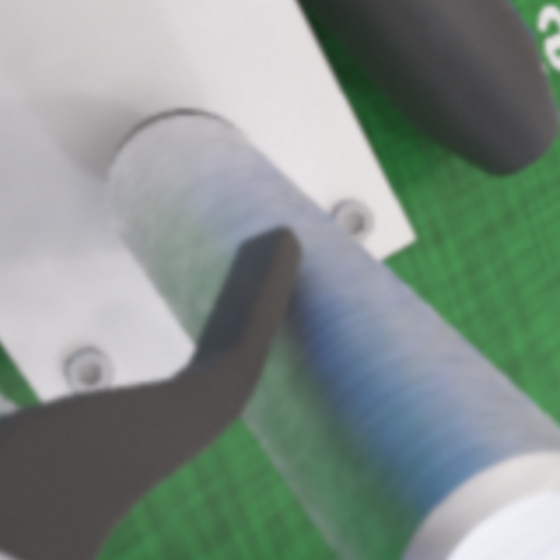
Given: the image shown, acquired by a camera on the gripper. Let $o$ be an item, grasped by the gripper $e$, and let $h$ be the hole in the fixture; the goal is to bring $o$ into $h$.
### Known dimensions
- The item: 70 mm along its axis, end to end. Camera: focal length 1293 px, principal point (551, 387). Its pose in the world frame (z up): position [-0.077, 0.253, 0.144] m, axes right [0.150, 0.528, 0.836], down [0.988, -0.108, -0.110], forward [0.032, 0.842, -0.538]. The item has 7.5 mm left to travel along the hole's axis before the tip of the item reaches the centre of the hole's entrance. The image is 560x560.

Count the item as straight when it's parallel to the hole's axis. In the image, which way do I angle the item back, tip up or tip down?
Tip down
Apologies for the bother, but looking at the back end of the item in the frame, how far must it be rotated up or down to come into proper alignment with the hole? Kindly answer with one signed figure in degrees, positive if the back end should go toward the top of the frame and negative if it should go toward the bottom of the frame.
+10.7°
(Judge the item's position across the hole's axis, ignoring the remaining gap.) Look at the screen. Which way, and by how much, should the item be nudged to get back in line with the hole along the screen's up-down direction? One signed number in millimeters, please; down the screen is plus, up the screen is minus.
+1.1 mm
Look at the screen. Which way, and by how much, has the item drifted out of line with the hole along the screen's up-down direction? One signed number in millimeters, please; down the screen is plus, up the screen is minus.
-1.1 mm
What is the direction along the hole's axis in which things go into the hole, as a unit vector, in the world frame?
[-0.31, 0.55, -0.78]
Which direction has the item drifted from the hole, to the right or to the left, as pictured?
It has drifted to the left.
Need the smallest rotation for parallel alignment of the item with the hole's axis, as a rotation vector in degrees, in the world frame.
[5, -8, -8]
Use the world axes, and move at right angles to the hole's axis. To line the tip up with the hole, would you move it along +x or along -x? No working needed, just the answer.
+x
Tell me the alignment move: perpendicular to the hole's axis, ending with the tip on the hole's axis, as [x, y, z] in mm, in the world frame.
[1.1, 1.4, 0.6]
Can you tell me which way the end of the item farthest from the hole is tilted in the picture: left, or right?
Right
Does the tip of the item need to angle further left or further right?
Further right
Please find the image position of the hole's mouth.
(188, 187)
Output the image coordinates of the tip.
(184, 188)
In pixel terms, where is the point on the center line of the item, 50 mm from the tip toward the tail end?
(387, 423)
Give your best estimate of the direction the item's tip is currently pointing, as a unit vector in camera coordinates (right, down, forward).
[-0.49, -0.44, 0.75]
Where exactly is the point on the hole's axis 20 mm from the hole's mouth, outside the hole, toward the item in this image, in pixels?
(225, 220)
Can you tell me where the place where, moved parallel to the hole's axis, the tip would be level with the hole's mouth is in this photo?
(172, 178)
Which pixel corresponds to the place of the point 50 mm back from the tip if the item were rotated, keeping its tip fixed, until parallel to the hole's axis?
(310, 302)
